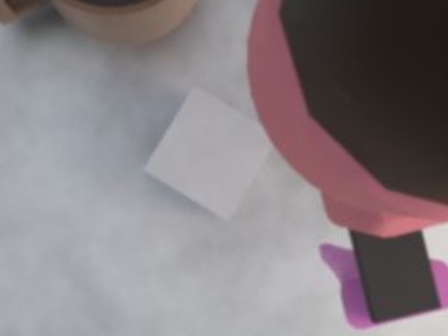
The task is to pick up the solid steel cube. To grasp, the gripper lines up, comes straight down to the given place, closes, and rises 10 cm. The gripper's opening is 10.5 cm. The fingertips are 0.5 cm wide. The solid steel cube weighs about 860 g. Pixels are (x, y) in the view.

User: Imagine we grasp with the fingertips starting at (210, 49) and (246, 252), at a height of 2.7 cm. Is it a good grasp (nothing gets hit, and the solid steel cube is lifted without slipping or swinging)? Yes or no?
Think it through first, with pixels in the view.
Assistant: Way in: clear.
The fingers overlap it by 2.1 cm from their tips.
They meet a corner or a slope.
That's too steep for friction to hold.
Answer: No
